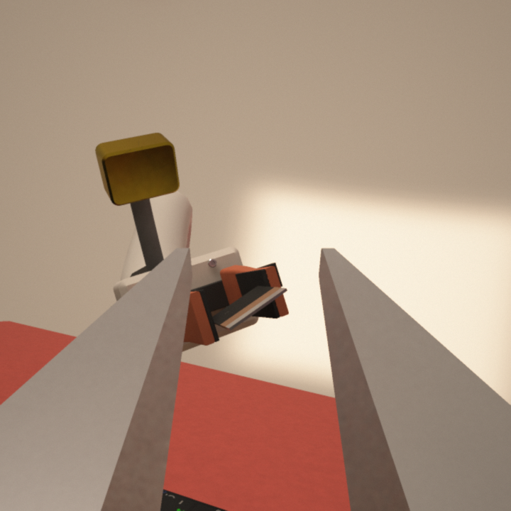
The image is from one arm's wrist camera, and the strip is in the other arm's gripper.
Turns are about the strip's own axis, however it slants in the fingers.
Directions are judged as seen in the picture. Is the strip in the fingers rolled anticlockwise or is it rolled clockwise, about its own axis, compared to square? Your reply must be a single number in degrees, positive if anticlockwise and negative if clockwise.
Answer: 15

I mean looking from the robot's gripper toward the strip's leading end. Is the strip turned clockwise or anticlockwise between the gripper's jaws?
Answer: clockwise

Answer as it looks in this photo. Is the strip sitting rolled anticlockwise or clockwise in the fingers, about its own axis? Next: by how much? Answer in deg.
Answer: anticlockwise, 15°

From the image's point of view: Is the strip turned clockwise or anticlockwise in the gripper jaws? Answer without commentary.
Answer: anticlockwise

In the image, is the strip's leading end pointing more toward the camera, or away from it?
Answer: toward
